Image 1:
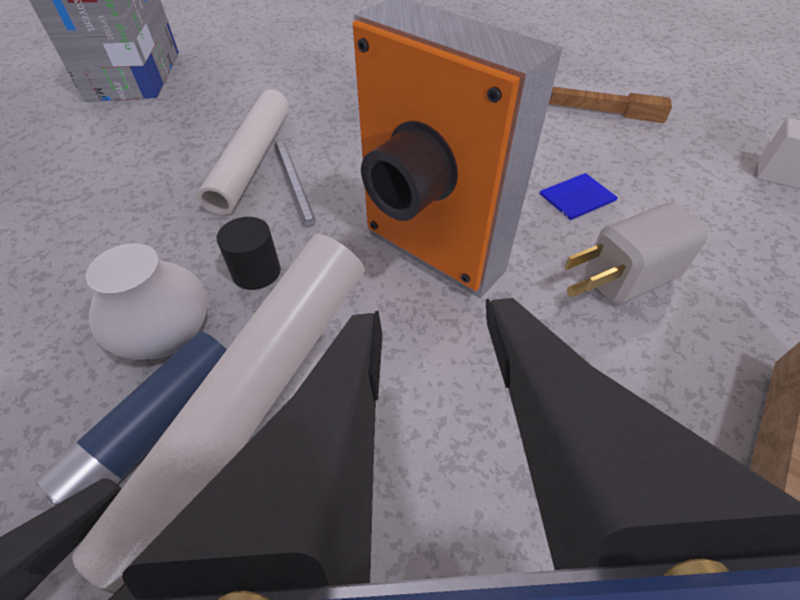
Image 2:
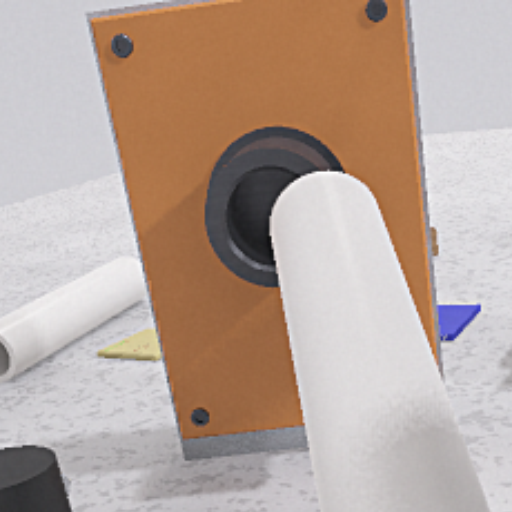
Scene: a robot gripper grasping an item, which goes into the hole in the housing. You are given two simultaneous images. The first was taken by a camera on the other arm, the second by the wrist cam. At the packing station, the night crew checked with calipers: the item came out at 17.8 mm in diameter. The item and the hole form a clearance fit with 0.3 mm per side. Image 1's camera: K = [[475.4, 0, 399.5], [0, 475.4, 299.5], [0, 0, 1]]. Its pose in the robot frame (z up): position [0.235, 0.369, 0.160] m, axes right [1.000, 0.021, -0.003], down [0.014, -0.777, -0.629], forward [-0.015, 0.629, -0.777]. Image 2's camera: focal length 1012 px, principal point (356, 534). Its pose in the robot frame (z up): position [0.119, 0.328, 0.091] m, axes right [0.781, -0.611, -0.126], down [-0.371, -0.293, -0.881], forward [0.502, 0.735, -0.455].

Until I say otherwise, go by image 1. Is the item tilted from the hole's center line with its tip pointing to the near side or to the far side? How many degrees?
8° to the near side

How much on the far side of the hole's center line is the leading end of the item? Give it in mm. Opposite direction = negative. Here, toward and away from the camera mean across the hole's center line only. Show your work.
Tip at (338, 254), hole at (389, 187)
Gap along the axis ≈ 36.7 mm
Pushed straight in, it lands at (417, 192)
Its miss has a component of 20.3 px to the near side
Scale that way ≈ 1.84 px/mm
Offset = 20.3 / 1.84 = 11.0 mm
=> -11.0
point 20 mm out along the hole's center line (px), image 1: (348, 217)
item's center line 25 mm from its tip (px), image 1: (287, 325)
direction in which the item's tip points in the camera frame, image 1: [0.52, -0.80, 0.30]
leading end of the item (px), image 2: (325, 225)
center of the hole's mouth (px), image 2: (272, 219)
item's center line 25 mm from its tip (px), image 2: (346, 302)
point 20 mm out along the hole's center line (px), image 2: (263, 240)
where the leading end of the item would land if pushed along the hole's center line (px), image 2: (332, 189)

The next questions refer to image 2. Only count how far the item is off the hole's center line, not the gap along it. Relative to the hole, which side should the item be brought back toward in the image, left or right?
Left

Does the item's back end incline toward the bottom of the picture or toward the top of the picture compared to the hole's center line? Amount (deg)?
15° down

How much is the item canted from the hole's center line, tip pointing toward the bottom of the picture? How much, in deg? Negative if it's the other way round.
-15
